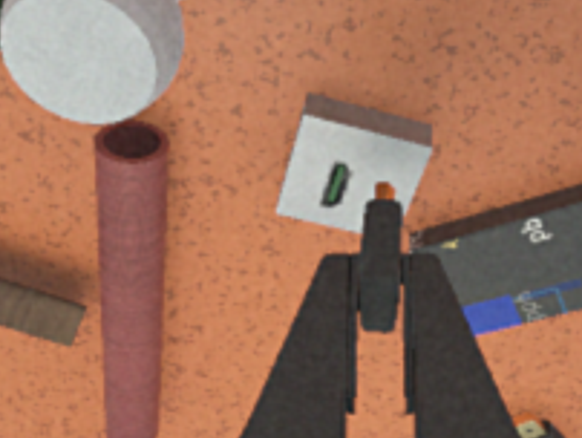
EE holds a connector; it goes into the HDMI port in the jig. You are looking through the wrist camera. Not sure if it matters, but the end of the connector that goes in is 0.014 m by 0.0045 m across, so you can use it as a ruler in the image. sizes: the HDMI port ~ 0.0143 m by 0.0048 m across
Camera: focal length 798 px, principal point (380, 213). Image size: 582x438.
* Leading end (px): (385, 206)
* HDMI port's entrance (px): (336, 185)
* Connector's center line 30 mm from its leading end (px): (378, 293)
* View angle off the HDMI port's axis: 39 degrees
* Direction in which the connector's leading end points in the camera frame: [0.05, -0.57, 0.82]
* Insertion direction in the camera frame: [0.02, -0.65, 0.76]
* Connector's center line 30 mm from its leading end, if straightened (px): (383, 303)
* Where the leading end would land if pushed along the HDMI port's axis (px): (386, 162)
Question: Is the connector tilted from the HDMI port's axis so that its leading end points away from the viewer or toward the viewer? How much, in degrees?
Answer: Away, 5 degrees
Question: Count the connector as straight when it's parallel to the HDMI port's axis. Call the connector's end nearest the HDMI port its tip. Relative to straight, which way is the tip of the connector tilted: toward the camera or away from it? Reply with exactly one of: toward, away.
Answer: away
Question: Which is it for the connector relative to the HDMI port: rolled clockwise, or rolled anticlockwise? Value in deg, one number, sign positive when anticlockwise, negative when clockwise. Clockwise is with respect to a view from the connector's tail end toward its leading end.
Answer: 17
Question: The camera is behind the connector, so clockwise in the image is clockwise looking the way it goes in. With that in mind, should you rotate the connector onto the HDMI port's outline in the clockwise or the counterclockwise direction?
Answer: Rotate it in the clockwise direction.
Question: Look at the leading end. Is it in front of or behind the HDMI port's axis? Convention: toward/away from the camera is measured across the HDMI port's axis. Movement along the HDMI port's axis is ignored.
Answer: In front
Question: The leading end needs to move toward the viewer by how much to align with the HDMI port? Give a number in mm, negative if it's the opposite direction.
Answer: -8.1
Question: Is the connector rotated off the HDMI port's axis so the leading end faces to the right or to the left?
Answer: Right
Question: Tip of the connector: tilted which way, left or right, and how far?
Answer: 2° to the right
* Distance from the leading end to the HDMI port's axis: 14.4 mm
